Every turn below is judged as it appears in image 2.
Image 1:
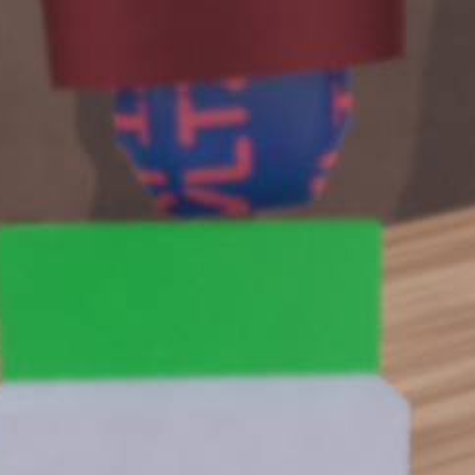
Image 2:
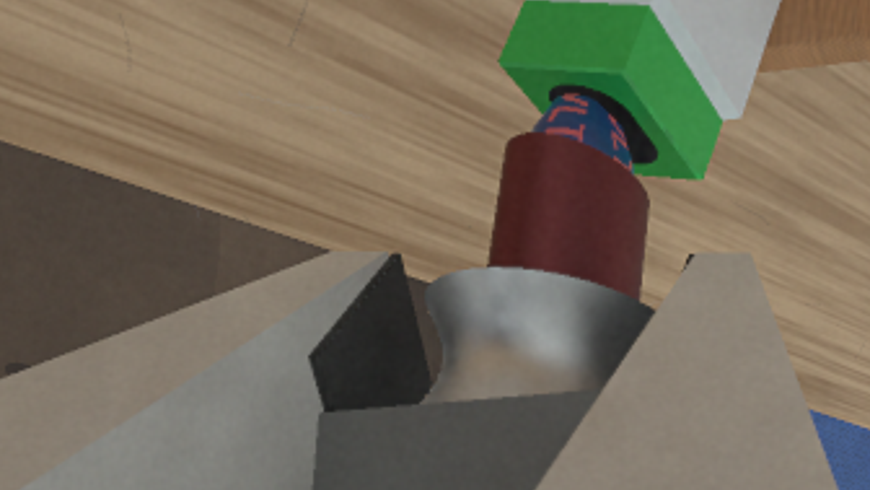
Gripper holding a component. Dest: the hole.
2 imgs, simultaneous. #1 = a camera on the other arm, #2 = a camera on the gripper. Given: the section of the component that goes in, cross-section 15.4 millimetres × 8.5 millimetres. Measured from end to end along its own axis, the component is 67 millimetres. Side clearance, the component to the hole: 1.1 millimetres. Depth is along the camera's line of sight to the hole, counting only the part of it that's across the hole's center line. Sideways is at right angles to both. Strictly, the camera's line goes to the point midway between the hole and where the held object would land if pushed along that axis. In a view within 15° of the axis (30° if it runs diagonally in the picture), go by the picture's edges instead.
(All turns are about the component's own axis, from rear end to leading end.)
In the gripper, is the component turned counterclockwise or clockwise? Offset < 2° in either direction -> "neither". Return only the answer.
counterclockwise
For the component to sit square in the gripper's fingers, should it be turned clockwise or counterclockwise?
clockwise
